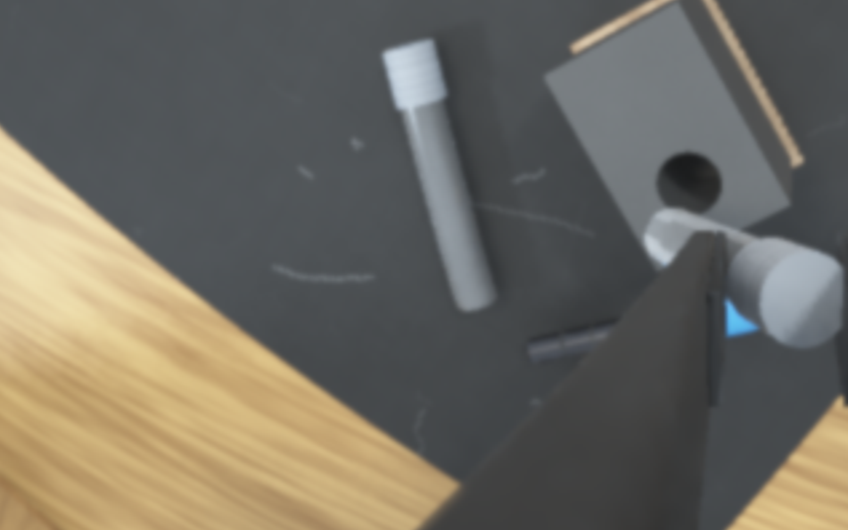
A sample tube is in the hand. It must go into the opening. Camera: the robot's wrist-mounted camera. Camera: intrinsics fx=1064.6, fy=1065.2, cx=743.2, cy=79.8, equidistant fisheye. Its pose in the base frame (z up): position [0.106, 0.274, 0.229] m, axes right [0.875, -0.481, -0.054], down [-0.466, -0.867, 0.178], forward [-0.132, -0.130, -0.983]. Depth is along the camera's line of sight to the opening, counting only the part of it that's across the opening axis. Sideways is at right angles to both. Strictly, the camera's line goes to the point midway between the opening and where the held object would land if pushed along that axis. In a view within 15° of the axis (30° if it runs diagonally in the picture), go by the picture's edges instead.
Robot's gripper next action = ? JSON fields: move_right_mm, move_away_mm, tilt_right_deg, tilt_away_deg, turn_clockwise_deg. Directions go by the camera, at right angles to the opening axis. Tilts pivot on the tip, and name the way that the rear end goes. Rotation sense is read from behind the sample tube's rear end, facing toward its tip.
{"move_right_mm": -0.2, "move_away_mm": -4.3, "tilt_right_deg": -17, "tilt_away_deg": 18, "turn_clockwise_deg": 0}
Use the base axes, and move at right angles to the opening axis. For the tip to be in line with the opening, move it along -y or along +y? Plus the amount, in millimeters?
3 mm +y
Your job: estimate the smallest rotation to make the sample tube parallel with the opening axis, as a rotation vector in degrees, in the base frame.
[-1, -25, 0]
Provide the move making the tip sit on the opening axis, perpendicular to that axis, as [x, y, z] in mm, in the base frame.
[3.1, 2.9, 0.0]
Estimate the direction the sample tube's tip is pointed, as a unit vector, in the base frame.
[-0.41, 0.02, -0.91]
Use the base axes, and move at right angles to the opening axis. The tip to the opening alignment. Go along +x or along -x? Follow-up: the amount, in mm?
3 mm +x
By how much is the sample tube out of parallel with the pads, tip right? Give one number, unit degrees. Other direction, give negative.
-20
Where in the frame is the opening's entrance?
[689, 184]
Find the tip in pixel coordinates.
[670, 235]
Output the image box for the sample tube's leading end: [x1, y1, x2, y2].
[646, 210, 694, 260]
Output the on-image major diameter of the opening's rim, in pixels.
67
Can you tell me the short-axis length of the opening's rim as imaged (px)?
64
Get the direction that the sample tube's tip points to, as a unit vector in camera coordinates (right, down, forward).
[-0.32, 0.01, 0.95]
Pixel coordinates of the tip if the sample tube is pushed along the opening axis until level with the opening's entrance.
[682, 204]
